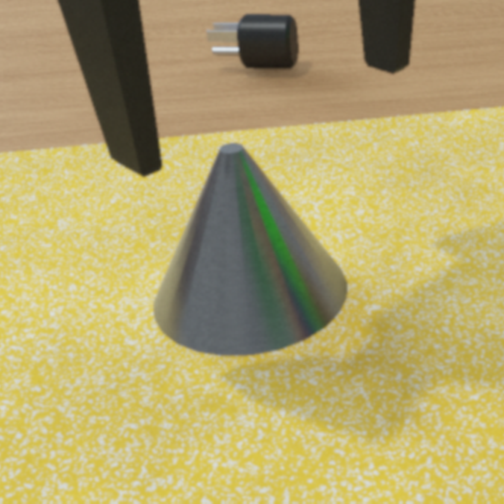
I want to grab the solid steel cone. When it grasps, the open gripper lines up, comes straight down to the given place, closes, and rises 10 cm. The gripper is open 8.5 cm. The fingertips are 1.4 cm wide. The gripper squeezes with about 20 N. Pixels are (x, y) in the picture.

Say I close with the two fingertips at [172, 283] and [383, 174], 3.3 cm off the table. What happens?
A finger catches its edge, and pushes it aside.
